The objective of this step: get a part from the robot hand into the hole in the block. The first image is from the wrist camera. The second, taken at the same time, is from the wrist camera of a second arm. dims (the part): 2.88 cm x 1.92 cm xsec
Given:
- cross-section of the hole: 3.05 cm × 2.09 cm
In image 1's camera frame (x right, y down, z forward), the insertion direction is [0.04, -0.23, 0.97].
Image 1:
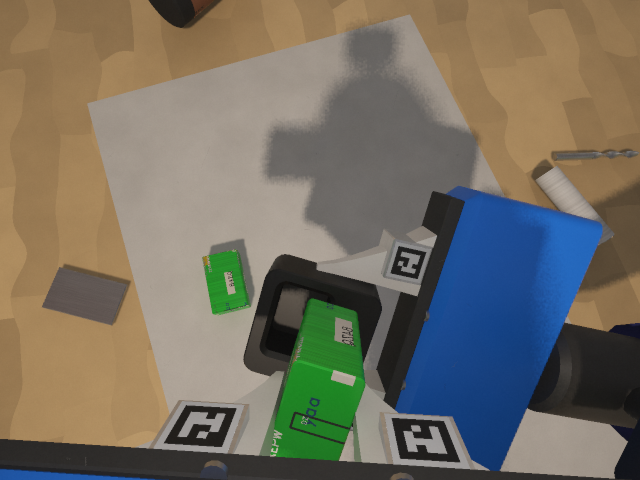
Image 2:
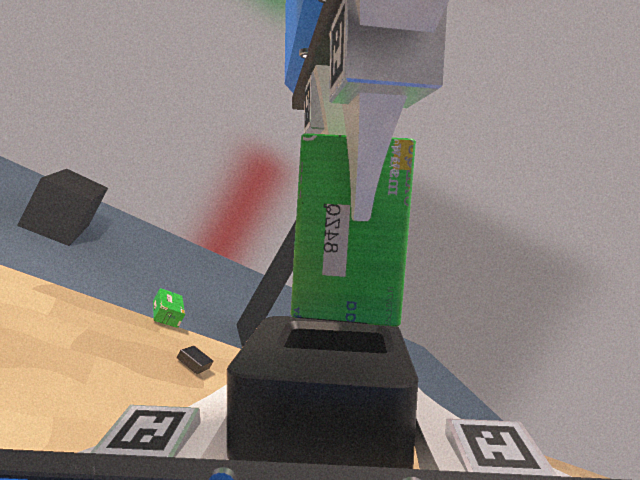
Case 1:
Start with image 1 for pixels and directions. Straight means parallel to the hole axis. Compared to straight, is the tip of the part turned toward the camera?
No

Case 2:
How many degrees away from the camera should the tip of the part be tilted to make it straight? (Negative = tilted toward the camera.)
-2°

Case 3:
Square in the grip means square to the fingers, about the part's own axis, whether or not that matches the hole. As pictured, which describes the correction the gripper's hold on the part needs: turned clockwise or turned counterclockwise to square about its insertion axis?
It needs to be turned counterclockwise.
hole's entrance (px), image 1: (296, 325)
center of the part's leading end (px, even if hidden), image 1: (323, 338)
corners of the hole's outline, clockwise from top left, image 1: (281, 284), (332, 298), (311, 364), (262, 351)
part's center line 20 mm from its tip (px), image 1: (320, 365)
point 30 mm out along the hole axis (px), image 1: (287, 365)
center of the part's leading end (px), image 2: (345, 312)
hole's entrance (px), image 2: (335, 335)
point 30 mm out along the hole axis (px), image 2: (339, 239)
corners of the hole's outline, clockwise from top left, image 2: (292, 322), (382, 327), (388, 351), (281, 344)
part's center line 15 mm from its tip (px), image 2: (349, 259)
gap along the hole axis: 10 mm
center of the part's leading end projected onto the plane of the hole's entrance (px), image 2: (344, 348)
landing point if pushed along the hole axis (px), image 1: (323, 326)

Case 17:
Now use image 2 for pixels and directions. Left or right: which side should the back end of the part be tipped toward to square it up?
Left

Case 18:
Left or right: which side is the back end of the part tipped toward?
Right
